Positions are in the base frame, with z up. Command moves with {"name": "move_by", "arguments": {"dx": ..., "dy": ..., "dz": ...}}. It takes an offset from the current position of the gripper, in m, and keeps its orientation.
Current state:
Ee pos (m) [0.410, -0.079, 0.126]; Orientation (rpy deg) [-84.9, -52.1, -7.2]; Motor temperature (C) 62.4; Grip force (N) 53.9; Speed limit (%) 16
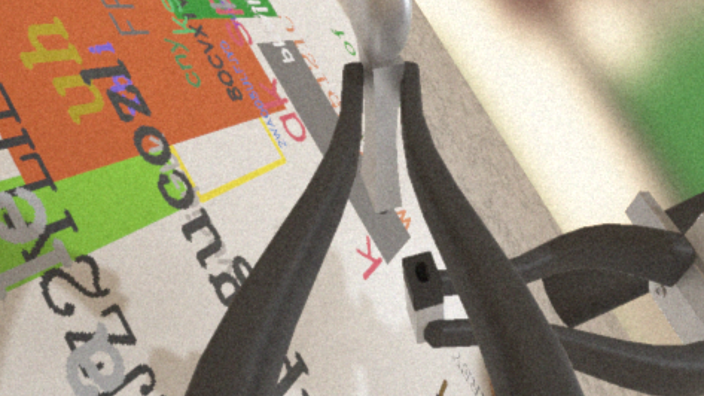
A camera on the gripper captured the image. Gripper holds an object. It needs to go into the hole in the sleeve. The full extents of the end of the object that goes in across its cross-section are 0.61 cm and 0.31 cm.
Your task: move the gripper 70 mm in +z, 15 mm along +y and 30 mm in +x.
{"name": "move_by", "arguments": {"dx": 0.030, "dy": 0.015, "dz": 0.070}}
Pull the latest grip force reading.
53.9 N
